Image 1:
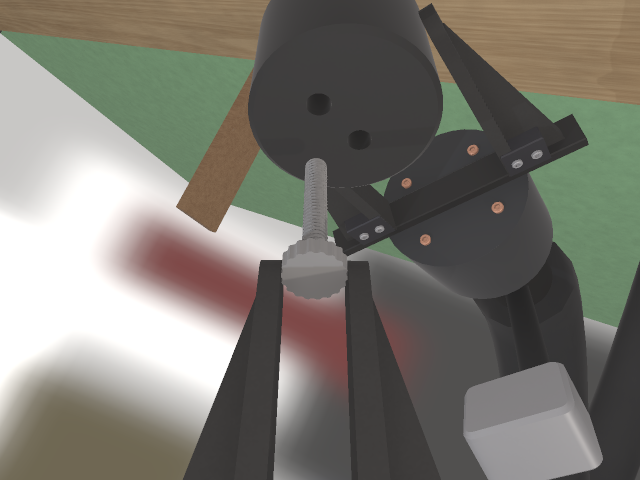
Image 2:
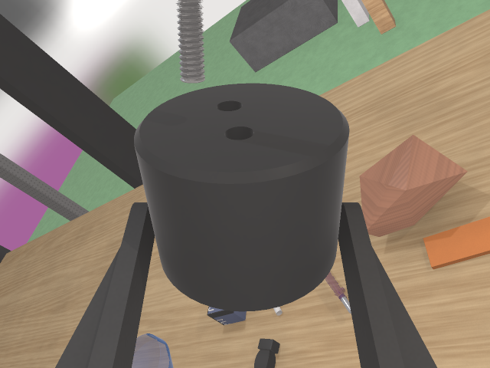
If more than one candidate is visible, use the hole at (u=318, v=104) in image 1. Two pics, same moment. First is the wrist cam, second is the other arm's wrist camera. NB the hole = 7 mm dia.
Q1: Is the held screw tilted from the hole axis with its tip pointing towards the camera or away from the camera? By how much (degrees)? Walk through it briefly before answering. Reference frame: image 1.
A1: Tip at (316, 166)
30 mm back along its center line: (314, 240)
If it were straight, that would be at (315, 251)
The difference has a component of 10.7 px towards the camera
At about 2.84 px/mm, that's 10.7 / 2.84 = 3.8 mm
Its tail end leans asin(3.8 / 30) = 7° that way, so its tip points away from the camera
=> Away, 7°
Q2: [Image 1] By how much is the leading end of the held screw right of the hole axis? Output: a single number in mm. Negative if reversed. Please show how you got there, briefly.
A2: Tip at (316, 166), hole at (318, 104)
Gap along the axis ≈ 10.9 mm
Pushed straight in, it lands at (316, 141)
Its miss has a component of 2.3 px left
Scale that way ≈ 3.62 px/mm
Offset = 2.3 / 3.62 = 0.6 mm
=> -0.6
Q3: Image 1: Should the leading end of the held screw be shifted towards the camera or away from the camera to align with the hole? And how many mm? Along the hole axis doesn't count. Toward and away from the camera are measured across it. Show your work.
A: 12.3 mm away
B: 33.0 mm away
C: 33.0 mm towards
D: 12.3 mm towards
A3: Image 1: tip at (316, 166), hole at (318, 104)
Image 2: tip at (192, 80), hole at (229, 105)
Let g be the gap along the axis, d the offset away from image 1's camera, and s the offset to the right in image 1
s ≈ -0.6 mm
In image 1 it looks 16.3 mm out along the axis: 0.56 g + 0.83 d = 16.3
In image 2 it looks 6.4 mm out along the axis: 0.92 g - 0.31 d - 0.24 s = 6.4
Solving: g = 10.9 mm, d = 12.3 mm
=> D
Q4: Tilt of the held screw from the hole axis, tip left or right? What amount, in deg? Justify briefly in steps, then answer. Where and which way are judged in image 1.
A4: Tip at (316, 166)
30 mm back along its center line: (314, 240)
If it were straight, that would be at (315, 251)
The difference has a component of 0.6 px left
At about 4.36 px/mm, that's 0.6 / 4.36 = 0.1 mm
Its tail end leans asin(0.1 / 30) = 0° that way
=> 0°
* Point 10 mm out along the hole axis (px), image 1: (318, 127)
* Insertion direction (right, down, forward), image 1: [0.00, -0.74, 0.67]
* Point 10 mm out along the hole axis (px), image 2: (226, 69)
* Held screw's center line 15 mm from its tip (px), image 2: (189, 11)
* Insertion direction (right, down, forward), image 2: [0.05, 0.84, 0.55]
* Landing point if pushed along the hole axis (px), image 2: (197, 122)
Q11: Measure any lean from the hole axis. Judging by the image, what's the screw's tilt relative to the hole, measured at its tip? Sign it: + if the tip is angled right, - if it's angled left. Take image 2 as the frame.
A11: -5°
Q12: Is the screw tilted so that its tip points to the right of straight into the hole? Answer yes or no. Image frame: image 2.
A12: no
